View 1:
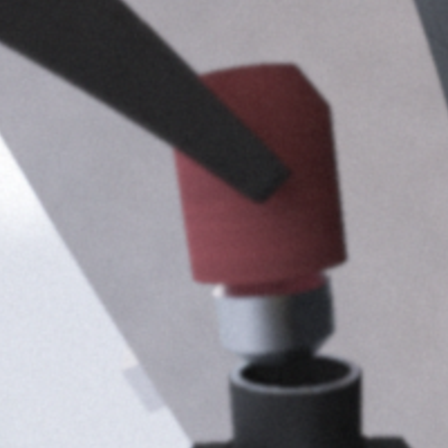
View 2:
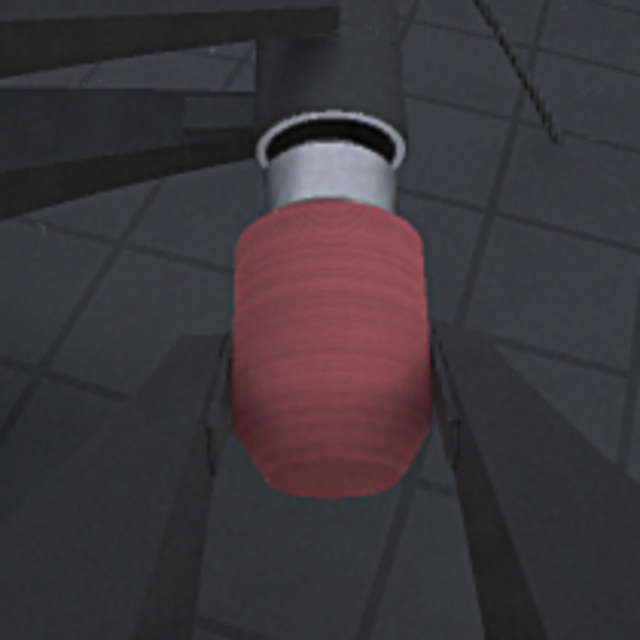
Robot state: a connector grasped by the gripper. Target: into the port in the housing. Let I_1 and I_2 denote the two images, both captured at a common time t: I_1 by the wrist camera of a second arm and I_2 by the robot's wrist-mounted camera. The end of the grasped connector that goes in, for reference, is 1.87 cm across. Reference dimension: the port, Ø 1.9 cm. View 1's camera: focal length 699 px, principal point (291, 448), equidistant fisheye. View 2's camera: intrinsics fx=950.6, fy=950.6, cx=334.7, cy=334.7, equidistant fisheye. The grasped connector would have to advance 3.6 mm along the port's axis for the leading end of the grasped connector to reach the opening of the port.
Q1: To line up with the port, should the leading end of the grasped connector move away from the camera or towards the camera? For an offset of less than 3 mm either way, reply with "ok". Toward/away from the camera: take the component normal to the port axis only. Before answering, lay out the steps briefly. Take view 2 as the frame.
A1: View 2: tip at (327, 166), port at (331, 153)
View 1: tip at (281, 351), port at (295, 370)
Let g be the gap along the axis, d the offset away from view 2's camera, and s the offset to the right in view 2
s ≈ -0.5 mm
In view 2 it looks 1.9 mm out along the axis: 0.85 g + 0.52 d = 1.9
In view 1 it looks -2.2 mm across the axis (right is positive): 1.0 d = -2.2
Solving: g = 3.6 mm, d = -2.2 mm
=> ok

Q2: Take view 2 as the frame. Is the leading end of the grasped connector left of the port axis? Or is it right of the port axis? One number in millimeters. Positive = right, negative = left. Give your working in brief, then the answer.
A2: Tip at (327, 166), port at (331, 153)
Gap along the axis ≈ 3.6 mm
Pushed straight in, it lands at (327, 145)
Its miss has a component of 3.6 px left
Scale that way ≈ 7.0 px/mm
Offset = 3.6 / 7.0 = 0.5 mm
=> -0.5

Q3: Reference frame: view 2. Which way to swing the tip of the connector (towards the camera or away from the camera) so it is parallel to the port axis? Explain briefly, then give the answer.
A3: If it were straight, the connector would be seen about 59° from end-on
It's seen about 54° from end-on
Its rear end leans 59 - 54 = 5° towards the camera, so its tip points away from the camera
=> towards

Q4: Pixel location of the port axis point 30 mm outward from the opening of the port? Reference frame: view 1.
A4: (288, 187)

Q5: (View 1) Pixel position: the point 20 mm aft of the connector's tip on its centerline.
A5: (265, 229)

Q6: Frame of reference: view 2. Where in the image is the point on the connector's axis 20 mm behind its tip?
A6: (329, 292)

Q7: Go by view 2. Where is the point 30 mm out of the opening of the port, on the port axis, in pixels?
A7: (336, 349)

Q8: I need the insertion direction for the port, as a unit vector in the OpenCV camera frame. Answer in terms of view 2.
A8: [-0.02, -0.94, 0.35]

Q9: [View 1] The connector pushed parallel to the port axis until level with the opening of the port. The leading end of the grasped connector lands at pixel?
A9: (282, 372)

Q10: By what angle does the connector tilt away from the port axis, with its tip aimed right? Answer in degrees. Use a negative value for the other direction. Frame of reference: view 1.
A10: 5
